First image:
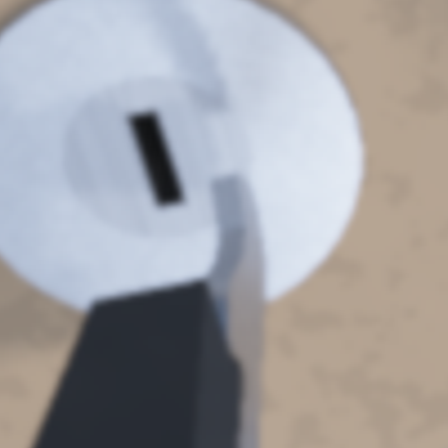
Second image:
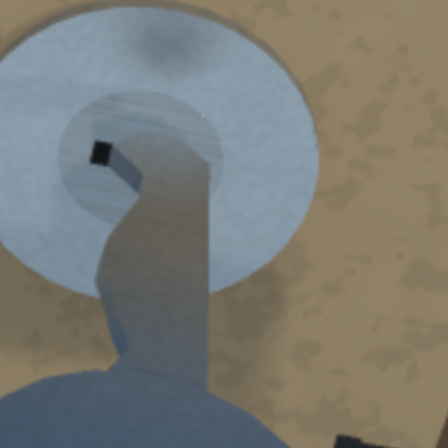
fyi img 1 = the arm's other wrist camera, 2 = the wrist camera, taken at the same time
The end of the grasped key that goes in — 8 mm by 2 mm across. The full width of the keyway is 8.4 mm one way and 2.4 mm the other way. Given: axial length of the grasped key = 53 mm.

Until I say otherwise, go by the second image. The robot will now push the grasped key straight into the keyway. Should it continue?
Not yet. Move the grasped key 1.3 mm left and 6.3 mm to the far side. Then slide it straight in.
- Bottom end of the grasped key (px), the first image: (239, 196)
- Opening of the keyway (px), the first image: (156, 159)
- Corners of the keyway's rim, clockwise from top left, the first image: (125, 114), (156, 108), (187, 202), (156, 209)
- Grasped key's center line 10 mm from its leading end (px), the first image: (234, 280)
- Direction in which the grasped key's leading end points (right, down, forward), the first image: [0.04, -0.46, 0.89]
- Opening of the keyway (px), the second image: (140, 161)
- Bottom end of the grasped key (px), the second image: (158, 143)
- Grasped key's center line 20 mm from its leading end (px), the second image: (150, 300)
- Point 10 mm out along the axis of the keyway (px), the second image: (135, 232)
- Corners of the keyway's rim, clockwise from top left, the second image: (94, 139), (192, 159), (186, 182), (89, 162)
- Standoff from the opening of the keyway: 6.6 mm
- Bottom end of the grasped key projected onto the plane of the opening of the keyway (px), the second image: (161, 98)
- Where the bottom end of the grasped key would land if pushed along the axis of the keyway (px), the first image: (243, 145)
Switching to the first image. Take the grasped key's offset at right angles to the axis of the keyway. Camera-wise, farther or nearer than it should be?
Nearer
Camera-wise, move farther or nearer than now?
Farther
